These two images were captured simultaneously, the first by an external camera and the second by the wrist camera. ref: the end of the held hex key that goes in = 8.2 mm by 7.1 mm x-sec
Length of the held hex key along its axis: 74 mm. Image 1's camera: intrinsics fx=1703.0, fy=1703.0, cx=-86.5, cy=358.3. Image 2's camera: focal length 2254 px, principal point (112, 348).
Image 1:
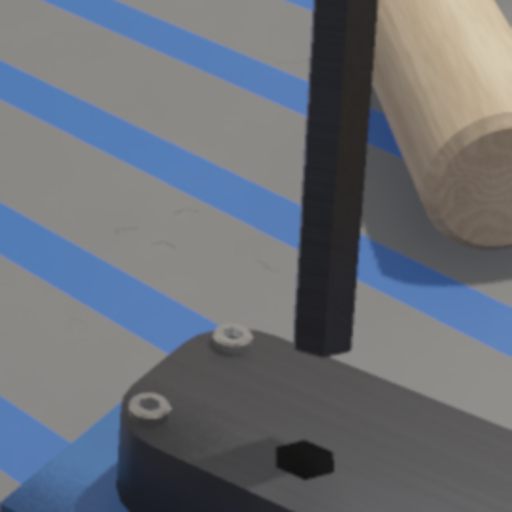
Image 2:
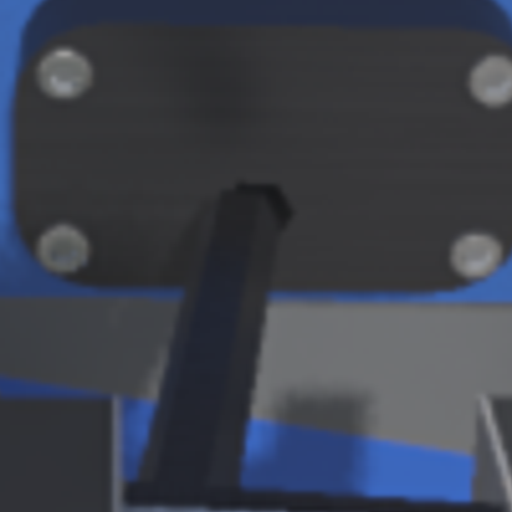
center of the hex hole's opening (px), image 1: (304, 459)
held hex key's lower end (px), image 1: (321, 346)
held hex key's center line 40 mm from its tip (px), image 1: (342, 39)
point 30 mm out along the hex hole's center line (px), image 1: (331, 264)
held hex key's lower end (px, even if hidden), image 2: (240, 222)
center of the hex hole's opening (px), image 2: (255, 213)
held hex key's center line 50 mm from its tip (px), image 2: (199, 427)
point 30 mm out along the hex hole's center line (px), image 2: (272, 352)
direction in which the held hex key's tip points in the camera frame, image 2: [0.12, -0.40, 0.91]
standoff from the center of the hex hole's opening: 14 mm
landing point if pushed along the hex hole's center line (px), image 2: (234, 164)
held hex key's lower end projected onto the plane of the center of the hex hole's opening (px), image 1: (310, 429)
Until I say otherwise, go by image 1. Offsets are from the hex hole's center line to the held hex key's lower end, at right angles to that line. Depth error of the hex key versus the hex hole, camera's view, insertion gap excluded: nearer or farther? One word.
farther
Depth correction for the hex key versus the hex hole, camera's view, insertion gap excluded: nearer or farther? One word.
nearer
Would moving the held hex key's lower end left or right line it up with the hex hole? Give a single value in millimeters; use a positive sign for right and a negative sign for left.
0
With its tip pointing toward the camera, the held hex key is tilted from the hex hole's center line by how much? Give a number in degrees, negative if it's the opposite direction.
9.4
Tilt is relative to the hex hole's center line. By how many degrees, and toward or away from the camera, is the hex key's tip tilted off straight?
9.4 degrees, toward the camera.
